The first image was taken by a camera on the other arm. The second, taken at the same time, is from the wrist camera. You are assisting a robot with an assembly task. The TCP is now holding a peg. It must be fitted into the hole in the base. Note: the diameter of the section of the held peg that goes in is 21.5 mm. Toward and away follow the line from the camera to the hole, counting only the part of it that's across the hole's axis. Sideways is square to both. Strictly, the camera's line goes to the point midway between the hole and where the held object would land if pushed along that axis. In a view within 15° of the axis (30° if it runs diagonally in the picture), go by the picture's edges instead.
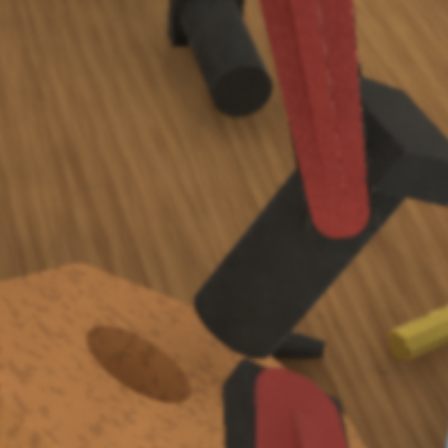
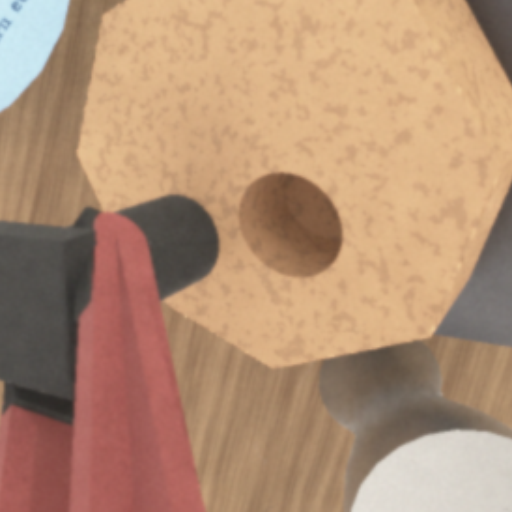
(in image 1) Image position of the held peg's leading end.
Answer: [233, 323]
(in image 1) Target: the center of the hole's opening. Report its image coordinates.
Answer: [139, 363]
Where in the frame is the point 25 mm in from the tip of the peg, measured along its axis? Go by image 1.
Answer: [301, 242]
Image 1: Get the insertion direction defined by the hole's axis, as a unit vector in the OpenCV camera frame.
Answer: [-0.51, 0.80, 0.32]
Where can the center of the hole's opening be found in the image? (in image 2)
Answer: [288, 225]
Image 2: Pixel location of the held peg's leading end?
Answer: [178, 239]
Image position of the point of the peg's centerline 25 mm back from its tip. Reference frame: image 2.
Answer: [118, 264]
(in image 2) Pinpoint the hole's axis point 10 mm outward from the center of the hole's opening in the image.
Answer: [269, 240]
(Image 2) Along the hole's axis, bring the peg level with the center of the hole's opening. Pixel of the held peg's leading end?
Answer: [203, 223]
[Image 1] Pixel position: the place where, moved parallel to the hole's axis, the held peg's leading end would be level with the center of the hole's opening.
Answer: [205, 365]
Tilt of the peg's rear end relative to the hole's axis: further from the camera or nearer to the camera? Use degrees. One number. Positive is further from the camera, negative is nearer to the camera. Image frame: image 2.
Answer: -6
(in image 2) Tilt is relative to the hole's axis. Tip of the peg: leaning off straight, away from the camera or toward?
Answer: Away
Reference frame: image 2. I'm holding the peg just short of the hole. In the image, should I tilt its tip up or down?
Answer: Up
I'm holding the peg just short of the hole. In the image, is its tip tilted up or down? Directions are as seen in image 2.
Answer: Down
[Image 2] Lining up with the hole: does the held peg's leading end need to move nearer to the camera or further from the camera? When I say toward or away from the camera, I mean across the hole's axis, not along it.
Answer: nearer
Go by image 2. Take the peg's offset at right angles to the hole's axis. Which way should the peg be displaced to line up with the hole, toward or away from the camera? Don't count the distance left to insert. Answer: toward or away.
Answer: toward
